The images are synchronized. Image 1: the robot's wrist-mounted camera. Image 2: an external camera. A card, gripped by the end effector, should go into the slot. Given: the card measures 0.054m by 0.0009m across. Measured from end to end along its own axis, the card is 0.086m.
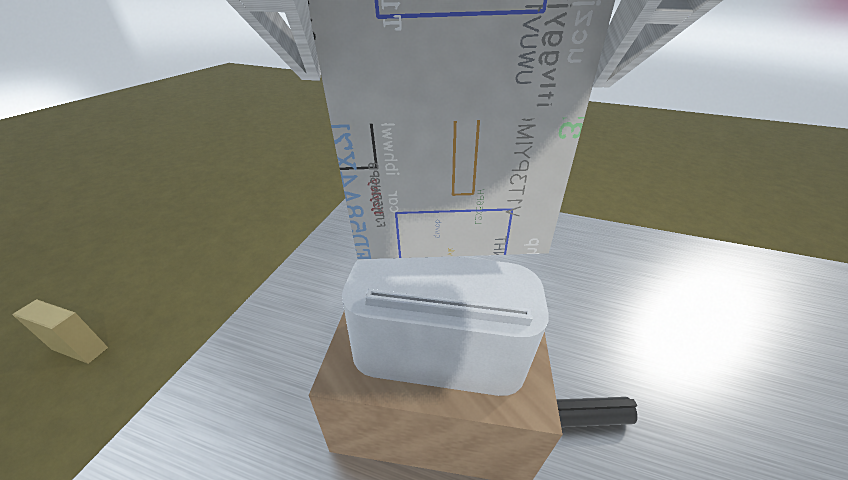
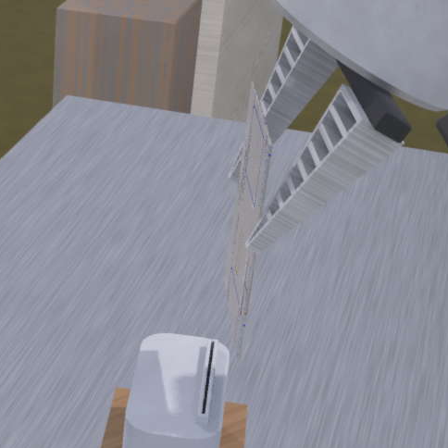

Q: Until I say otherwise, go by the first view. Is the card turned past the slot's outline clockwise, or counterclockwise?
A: counterclockwise
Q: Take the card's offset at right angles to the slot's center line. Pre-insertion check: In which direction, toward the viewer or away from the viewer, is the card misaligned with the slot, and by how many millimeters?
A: Toward the viewer, 6 mm
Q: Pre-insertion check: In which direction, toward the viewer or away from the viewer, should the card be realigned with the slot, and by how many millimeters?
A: Away from the viewer, 6 mm
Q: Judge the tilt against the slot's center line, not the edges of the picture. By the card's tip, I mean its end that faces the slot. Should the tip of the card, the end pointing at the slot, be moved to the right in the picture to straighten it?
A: No
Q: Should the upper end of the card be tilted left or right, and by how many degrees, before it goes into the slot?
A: Right, 3 degrees
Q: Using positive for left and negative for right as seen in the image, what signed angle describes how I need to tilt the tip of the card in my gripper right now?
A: 3°
